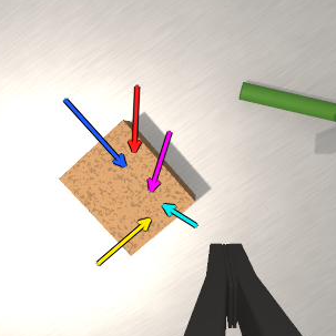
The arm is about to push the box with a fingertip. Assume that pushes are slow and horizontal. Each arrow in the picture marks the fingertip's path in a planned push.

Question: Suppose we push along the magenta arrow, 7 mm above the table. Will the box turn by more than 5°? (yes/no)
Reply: yes
